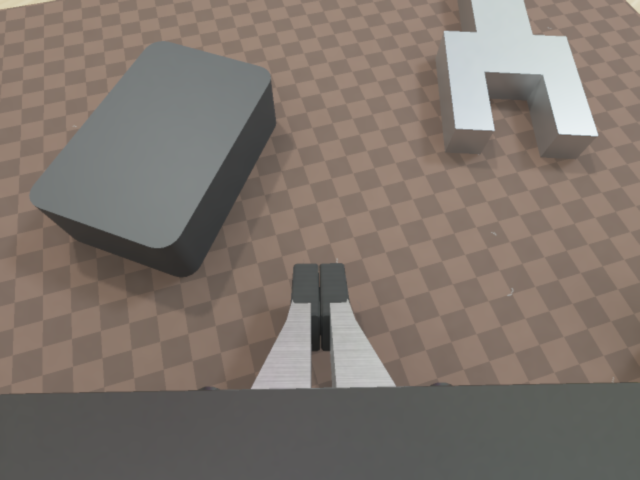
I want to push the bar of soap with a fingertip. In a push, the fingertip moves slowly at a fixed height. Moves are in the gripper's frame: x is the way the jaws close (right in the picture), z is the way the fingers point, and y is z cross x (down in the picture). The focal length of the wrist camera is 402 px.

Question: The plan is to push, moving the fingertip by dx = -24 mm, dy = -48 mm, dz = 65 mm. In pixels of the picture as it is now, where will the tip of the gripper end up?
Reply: (253, 84)

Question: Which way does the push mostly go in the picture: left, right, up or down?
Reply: up

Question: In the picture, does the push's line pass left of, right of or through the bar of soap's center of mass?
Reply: Right of it

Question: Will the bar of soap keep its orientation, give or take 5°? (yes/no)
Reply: no
